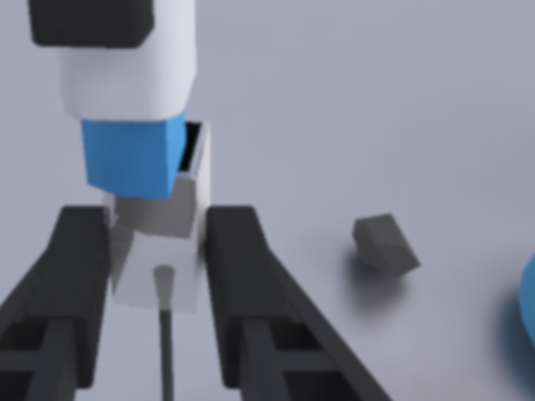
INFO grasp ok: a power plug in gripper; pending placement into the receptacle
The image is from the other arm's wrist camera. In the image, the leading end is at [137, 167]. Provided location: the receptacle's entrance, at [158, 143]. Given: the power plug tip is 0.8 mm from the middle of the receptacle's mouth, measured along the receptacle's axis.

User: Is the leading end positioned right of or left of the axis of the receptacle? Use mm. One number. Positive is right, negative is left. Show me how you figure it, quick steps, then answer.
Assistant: Leading end at [137, 167], receptacle at [158, 143]
Gap along the axis ≈ 0.8 mm
Pushed straight in, it lands at [137, 171]
Its miss has a component of 22.5 px left
Scale that way ≈ 6.04 px/mm
Offset = 22.5 / 6.04 = 3.7 mm
Answer: -3.7
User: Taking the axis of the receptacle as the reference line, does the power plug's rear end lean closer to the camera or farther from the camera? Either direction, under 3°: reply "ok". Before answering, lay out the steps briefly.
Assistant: If it were straight, the power plug would be seen about 58° from end-on
It's seen about 60° from end-on
Its rear end leans 60 - 58 = 2° farther from the camera, so its leading end points closer to the camera
Answer: ok
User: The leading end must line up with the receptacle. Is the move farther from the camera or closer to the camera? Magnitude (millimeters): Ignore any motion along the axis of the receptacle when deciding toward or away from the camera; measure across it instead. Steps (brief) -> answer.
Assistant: Leading end at [137, 167], receptacle at [158, 143]
Gap along the axis ≈ 0.8 mm
Pushed straight in, it lands at [137, 171]
Its miss has a component of 27.6 px closer to the camera
Scale that way ≈ 3.11 px/mm
Offset = 27.6 / 3.11 = 8.9 mm
Answer: farther, 8.9 mm
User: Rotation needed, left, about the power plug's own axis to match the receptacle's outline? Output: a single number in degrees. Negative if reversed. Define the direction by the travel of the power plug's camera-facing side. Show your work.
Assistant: Across its leading end, its midline runs from [98, 165] to [177, 169]
Matched to the receptacle, that would run from [98, 165] to [177, 170]
So it's rolled about 1° right
Answer: +1
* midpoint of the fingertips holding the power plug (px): [126, 7]
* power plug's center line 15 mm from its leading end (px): [131, 79]
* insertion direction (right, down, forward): [0.03, 0.90, 0.44]
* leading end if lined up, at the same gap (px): [158, 139]
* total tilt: 2°
